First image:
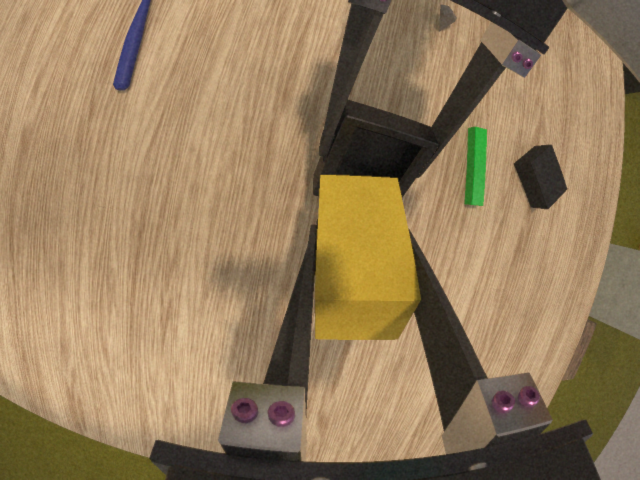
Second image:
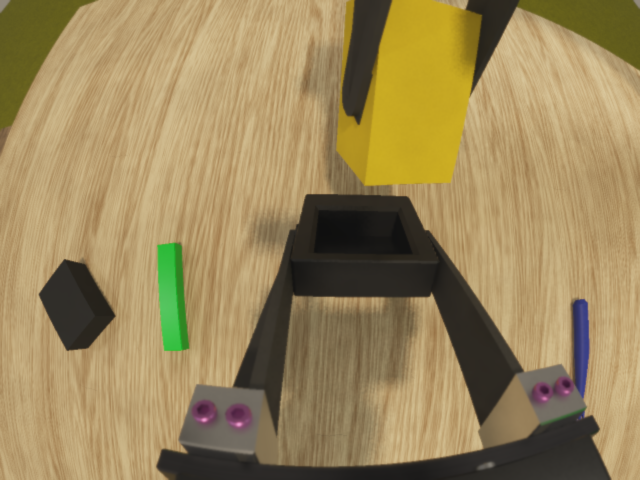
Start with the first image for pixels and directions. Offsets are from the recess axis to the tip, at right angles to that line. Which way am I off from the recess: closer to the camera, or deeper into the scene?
Deeper into the scene.
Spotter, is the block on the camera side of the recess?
No
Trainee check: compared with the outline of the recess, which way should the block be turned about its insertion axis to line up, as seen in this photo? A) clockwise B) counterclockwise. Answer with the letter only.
A
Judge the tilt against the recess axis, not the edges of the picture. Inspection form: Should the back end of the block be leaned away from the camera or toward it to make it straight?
The back end should be leaned 5.3° away from the camera.
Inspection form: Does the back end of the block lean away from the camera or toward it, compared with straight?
The back end leans 5.3° toward the camera.
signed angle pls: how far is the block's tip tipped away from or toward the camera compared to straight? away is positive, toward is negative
+5.3°
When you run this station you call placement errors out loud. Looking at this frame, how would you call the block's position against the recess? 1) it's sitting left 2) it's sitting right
1
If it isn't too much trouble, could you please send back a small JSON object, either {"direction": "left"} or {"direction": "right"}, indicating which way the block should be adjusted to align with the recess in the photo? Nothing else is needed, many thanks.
{"direction": "right"}
